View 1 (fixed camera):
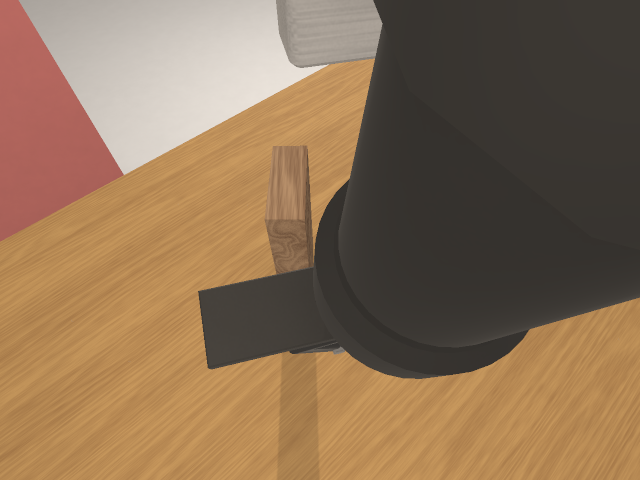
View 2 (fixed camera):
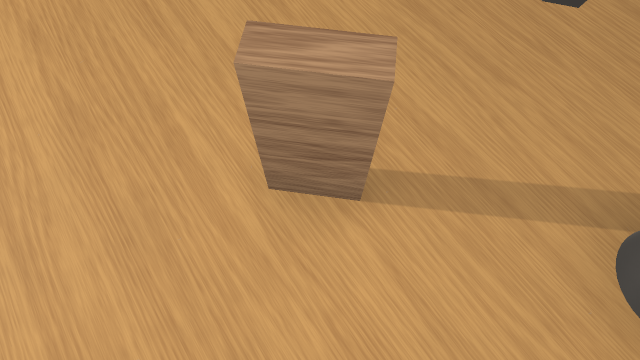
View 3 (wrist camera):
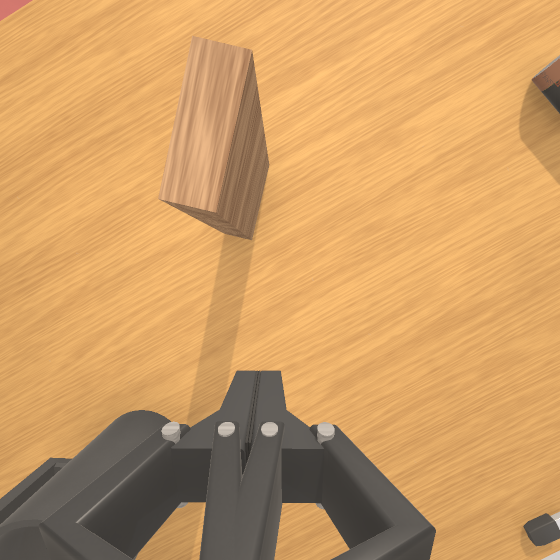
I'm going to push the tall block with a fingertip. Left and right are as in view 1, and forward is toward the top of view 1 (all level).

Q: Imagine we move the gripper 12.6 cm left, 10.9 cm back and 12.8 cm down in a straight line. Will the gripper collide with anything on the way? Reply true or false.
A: true
